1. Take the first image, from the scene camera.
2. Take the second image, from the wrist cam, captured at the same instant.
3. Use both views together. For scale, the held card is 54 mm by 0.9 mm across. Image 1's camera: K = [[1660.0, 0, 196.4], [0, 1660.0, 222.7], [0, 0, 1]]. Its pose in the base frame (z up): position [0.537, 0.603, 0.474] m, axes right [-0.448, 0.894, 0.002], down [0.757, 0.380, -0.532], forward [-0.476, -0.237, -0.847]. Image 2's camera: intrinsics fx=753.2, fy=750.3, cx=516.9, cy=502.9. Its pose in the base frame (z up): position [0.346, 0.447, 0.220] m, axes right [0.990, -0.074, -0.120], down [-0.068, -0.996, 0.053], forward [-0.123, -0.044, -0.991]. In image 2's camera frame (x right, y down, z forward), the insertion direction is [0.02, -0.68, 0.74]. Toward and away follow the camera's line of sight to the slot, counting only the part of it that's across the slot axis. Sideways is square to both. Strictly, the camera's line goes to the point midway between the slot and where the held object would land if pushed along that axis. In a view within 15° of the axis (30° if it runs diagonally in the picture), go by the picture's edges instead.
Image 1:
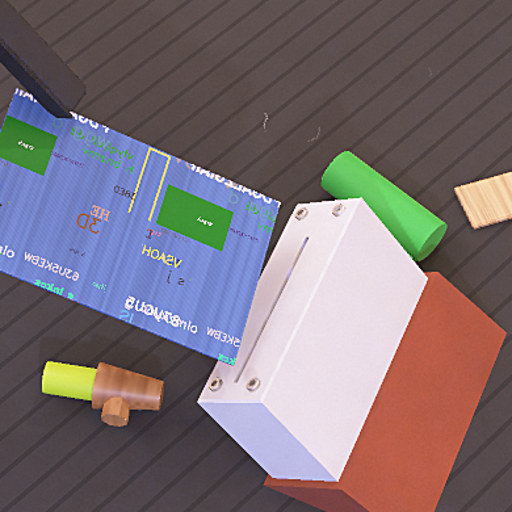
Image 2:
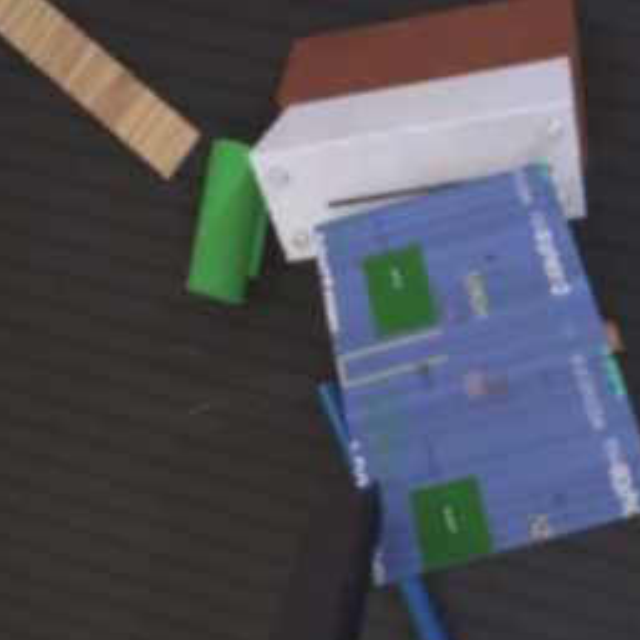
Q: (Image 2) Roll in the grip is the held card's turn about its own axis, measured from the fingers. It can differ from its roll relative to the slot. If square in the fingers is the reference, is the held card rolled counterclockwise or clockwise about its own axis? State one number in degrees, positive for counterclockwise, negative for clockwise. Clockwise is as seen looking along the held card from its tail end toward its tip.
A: 7.0
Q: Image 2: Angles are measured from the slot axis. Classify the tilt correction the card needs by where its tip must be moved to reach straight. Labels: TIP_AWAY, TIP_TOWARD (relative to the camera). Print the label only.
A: TIP_AWAY
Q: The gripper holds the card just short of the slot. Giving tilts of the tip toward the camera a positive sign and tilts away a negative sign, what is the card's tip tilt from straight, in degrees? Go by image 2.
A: +18.8°
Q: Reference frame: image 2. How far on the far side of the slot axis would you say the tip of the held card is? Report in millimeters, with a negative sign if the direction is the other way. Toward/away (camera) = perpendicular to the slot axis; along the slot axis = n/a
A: -2.7
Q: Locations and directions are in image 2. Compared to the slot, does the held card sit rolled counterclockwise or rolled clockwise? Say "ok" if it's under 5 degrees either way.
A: ok
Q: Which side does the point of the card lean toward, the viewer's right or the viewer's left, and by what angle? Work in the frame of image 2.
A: The viewer's left, 22.3°
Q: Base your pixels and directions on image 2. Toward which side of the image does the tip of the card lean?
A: Left
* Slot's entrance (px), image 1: [272, 307]
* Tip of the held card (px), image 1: [257, 282]
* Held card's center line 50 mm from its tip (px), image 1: [102, 217]
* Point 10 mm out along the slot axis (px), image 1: [253, 287]
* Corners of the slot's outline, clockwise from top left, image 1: [304, 238], [308, 238], [238, 380], [234, 380]
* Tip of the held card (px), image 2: [428, 193]
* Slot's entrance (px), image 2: [437, 188]
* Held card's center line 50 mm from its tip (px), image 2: [477, 380]
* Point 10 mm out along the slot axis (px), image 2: [433, 204]
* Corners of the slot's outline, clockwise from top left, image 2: [329, 201], [548, 166], [549, 173], [331, 208]
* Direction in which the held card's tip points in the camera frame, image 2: [-0.24, -0.90, 0.37]
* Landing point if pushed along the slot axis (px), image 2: [434, 174]
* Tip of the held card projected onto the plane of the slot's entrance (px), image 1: [280, 307]
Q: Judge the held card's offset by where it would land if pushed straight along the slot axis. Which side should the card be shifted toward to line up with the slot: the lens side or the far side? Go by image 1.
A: the far side
